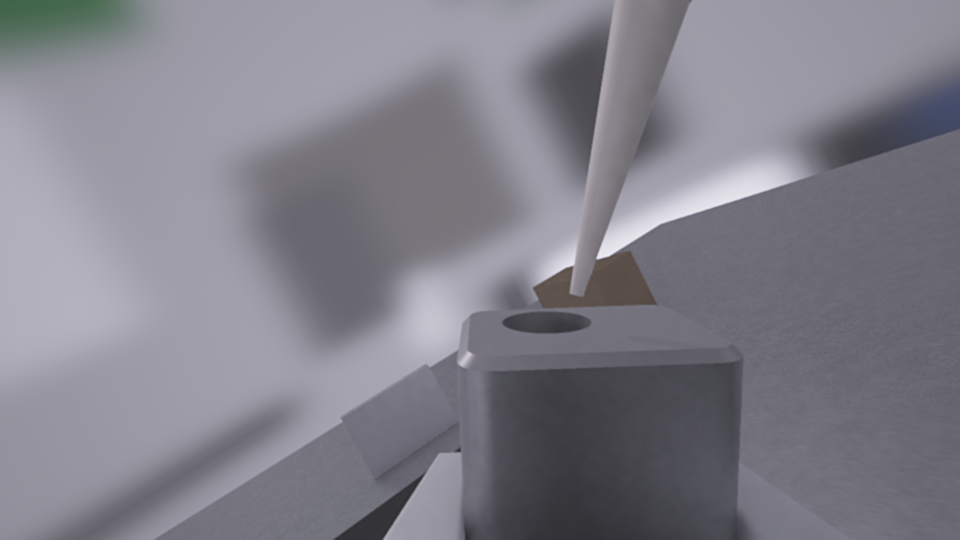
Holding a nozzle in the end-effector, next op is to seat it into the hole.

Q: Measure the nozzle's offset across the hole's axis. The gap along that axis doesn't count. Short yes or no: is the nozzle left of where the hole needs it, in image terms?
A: No
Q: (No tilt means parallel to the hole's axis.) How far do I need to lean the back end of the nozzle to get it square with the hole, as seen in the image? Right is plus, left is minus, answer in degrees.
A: -15°
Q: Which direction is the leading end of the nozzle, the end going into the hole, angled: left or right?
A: left
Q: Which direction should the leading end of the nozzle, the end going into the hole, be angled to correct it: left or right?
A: right
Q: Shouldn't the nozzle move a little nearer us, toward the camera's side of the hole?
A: No
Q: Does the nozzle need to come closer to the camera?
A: No.
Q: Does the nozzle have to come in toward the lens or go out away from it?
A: out
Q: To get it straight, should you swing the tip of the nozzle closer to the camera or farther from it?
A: farther
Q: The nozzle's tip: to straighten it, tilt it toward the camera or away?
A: Away, by 5°.
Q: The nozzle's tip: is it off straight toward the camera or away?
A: Toward, by 5°.
